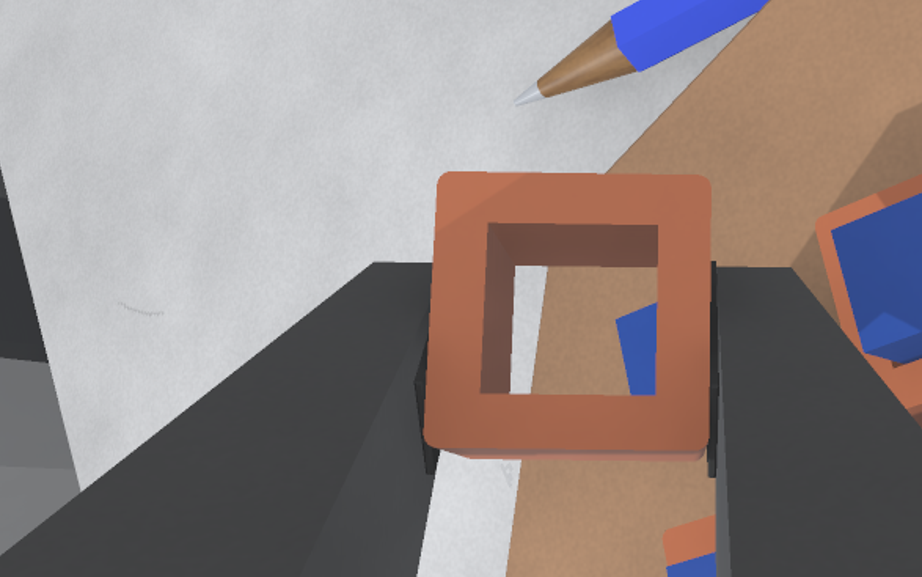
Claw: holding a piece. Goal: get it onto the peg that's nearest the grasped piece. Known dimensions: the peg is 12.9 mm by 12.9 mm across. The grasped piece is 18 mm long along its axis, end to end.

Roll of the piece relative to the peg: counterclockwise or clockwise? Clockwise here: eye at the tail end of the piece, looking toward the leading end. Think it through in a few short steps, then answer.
Across its leading end, its midline runs from [466, 337] to [706, 340]
Matched to the peg, that would run from [469, 369] to [702, 309]
So it's rolled about 15° clockwise
Final answer: clockwise
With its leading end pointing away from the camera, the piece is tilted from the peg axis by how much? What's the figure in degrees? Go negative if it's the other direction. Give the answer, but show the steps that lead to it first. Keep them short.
Leading end at [586, 339]
10 mm back along its center line: [578, 322]
If it were straight, that would be at [518, 325]
The difference has a component of 46.3 px toward the camera
At about 8.89 px/mm, that's 46.3 / 8.89 = 5.2 mm
Its tail end leans asin(5.2 / 10) = 31° that way, so its leading end points away from the camera
Final answer: 31
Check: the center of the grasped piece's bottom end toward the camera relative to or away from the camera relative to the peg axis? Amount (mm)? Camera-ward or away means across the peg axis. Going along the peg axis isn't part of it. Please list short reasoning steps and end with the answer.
Leading end at [586, 339], peg at [675, 356]
Gap along the axis ≈ 15.9 mm
Pushed straight on, it lands at [677, 358]
Its miss has a component of 1.5 px toward the camera
Scale that way ≈ 7.94 px/mm
Offset = 1.5 / 7.94 = 0.2 mm
Final answer: toward, 0.2 mm
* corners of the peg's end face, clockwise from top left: [615, 319], [713, 278], [741, 396], [638, 433]
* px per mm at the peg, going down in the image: 9.5
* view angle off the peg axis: 33 degrees
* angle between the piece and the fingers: 45 degrees
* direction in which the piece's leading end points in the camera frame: [-0.02, 0.20, 0.98]
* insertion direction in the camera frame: [0.52, 0.17, 0.83]
